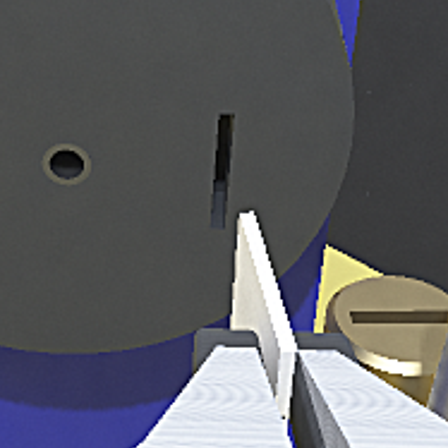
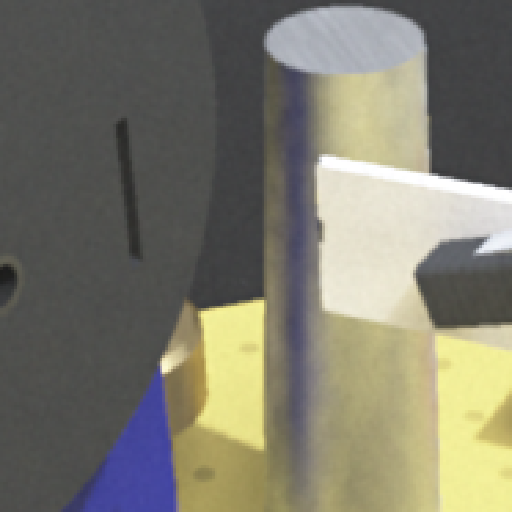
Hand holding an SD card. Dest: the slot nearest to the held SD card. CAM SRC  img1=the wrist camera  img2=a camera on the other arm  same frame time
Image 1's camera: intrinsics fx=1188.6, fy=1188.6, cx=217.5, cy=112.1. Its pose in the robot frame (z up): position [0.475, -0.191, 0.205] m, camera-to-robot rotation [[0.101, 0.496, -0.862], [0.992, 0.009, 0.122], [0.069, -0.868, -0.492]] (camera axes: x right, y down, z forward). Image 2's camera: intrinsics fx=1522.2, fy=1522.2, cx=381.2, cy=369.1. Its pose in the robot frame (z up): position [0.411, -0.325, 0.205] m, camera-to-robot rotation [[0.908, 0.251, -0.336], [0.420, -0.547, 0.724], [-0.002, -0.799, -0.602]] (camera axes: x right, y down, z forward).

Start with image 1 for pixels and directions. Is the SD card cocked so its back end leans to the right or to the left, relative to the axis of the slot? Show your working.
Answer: Leading end at [241, 274]
20 mm back along its center line: [264, 360]
If it were straight, that would be at [244, 361]
The difference has a component of 20.9 px to the right
At about 7.06 px/mm, that's 20.9 / 7.06 = 3.0 mm
Its back end leans asin(3.0 / 20) = 9° that way, so its leading end points to the left
Final answer: right

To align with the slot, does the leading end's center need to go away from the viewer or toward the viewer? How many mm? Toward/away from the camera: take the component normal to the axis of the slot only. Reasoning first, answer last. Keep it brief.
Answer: Image 1: leading end at [241, 274], slot at [221, 173]
Image 2: leading end at [321, 235], slot at [129, 195]
Let g be the gap along the axis, d the offset away from image 1's camera, and s the offset to the right in image 1
s ≈ 2.8 mm
In image 1 it looks 15.9 mm out along the axis: 0.54 g + 0.84 d - 0.01 s = 15.9
In image 2 it looks 26.8 mm out along the axis: 0.82 g + 0.39 d + 0.42 s = 26.8
Solving: g = 32.0 mm, d = -1.6 mm
Final answer: 1.6 mm away

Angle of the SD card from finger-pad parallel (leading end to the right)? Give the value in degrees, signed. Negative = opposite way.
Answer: -8
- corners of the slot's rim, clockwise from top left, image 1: [219, 113], [234, 114], [224, 229], [209, 228]
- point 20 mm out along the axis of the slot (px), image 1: [222, 238]
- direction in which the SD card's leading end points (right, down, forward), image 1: [-0.15, -0.49, 0.86]
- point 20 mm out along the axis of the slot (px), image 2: [241, 231]
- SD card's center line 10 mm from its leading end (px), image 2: [387, 248]
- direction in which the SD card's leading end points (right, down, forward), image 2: [-0.93, -0.22, 0.31]
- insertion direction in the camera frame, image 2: [-0.86, -0.30, 0.41]
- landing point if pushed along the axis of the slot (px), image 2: [139, 177]
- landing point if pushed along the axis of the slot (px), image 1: [237, 166]

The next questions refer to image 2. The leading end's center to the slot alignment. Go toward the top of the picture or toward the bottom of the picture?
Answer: down

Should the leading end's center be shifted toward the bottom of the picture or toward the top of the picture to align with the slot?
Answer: down
